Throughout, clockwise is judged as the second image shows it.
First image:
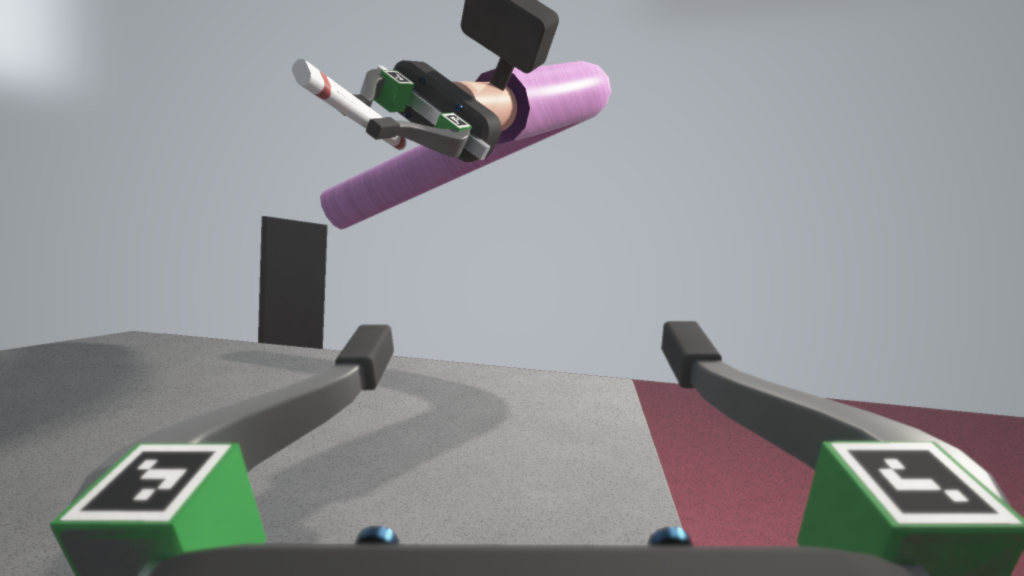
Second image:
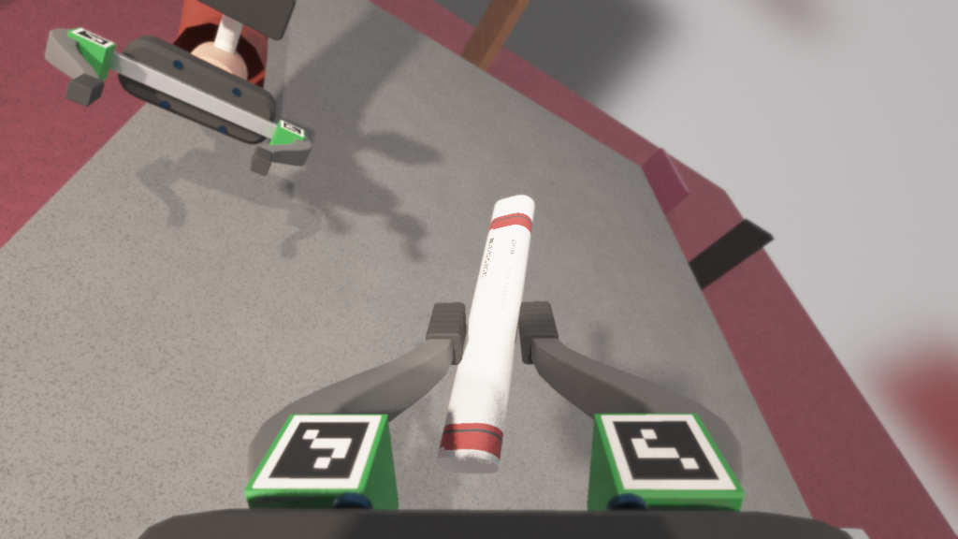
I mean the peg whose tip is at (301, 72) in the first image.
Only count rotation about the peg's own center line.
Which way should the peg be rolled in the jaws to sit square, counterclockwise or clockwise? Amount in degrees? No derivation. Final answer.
23 deg clockwise
